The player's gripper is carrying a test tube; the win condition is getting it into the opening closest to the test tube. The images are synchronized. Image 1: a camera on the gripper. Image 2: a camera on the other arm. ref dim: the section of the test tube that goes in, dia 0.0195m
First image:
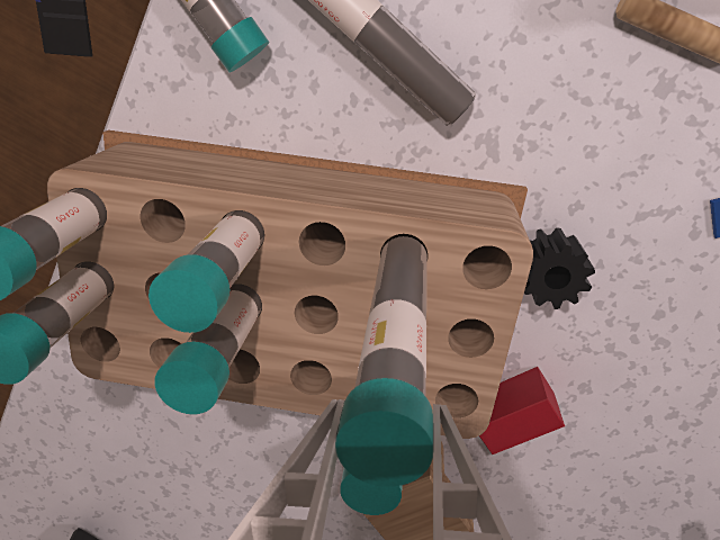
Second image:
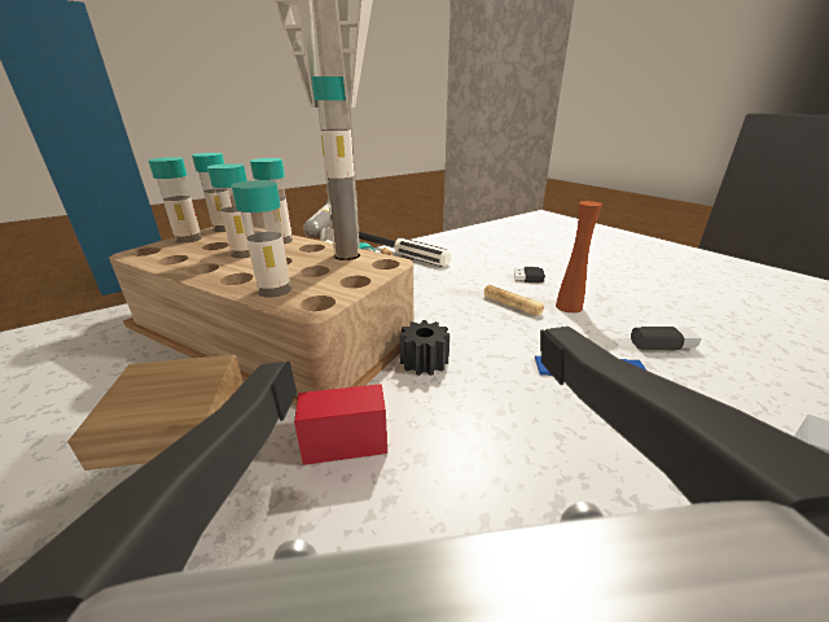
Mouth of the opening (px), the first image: x=403, y=256
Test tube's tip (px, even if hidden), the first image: x=404, y=257
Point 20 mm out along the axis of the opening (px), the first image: x=401, y=276
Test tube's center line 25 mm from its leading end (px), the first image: x=401, y=283
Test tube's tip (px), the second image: x=347, y=254
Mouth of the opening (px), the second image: x=347, y=255
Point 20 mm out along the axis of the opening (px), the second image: x=344, y=229
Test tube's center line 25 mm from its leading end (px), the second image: x=344, y=221
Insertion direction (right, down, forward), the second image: [0.00, 0.88, 0.48]
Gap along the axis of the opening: 1.1 mm
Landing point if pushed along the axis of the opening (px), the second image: x=347, y=255
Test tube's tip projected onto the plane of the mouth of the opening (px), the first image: x=404, y=256
